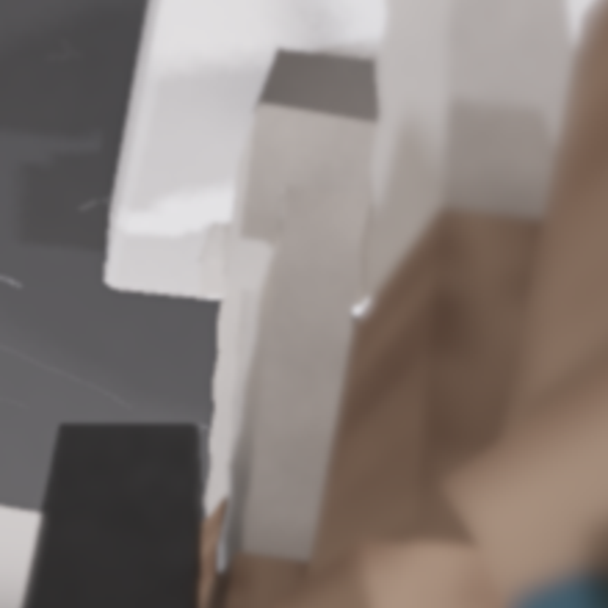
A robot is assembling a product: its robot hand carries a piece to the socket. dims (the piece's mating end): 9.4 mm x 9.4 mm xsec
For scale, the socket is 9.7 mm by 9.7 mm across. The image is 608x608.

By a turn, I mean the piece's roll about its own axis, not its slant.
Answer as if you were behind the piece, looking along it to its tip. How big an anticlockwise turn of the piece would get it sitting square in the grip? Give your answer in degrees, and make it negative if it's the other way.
8
